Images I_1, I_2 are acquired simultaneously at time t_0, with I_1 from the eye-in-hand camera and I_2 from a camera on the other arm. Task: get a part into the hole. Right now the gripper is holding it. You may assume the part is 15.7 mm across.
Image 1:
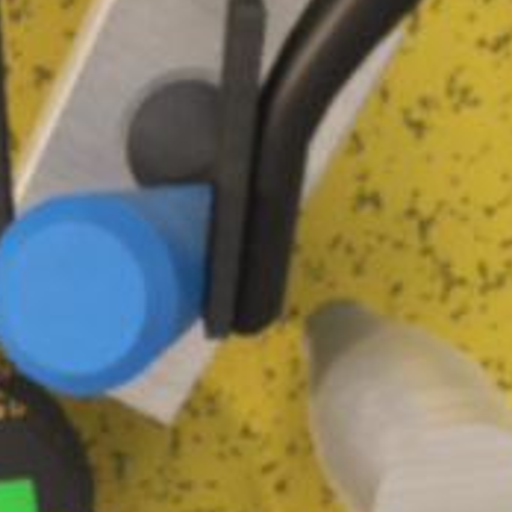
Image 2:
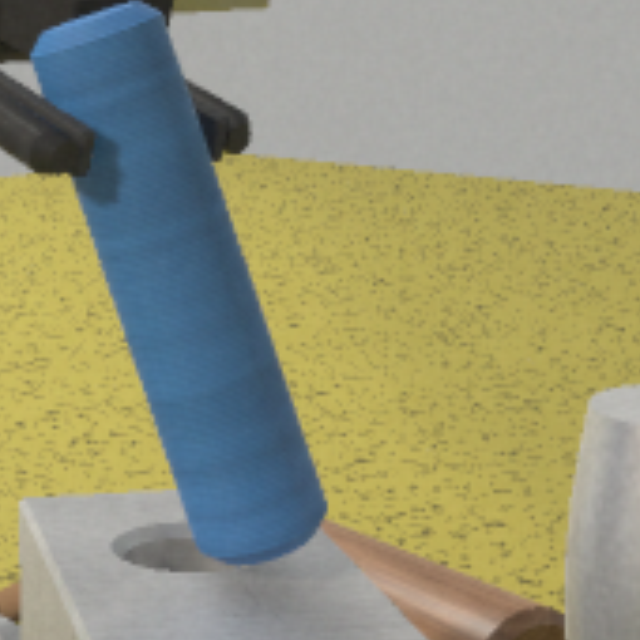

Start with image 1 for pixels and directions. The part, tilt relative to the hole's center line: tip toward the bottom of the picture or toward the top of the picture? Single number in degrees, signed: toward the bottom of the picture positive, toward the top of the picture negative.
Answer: +9.3
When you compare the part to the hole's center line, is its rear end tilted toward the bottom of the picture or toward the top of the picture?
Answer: up
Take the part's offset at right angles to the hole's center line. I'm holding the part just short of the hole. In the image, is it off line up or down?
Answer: down
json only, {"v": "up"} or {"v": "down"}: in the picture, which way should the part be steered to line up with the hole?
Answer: {"v": "up"}
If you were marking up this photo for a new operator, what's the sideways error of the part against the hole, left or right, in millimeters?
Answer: Right, 1.3 mm
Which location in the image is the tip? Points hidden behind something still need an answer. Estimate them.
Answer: [194, 247]
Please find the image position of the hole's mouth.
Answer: [187, 147]
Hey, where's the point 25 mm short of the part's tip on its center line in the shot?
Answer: [161, 261]
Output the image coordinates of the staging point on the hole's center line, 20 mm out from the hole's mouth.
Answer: [204, 175]
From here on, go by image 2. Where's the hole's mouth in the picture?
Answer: [191, 546]
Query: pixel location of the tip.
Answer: [267, 542]
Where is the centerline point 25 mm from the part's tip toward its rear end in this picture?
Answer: [198, 337]
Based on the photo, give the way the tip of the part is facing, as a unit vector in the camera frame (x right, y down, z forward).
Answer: [0.32, 0.94, 0.05]
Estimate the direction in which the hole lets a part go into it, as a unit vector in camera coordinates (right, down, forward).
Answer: [0.02, 1.00, 0.05]
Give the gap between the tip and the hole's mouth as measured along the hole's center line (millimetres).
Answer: 3.2
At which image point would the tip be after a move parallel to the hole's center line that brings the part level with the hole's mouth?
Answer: [267, 570]
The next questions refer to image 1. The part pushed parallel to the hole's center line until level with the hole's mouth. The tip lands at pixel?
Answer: [192, 241]
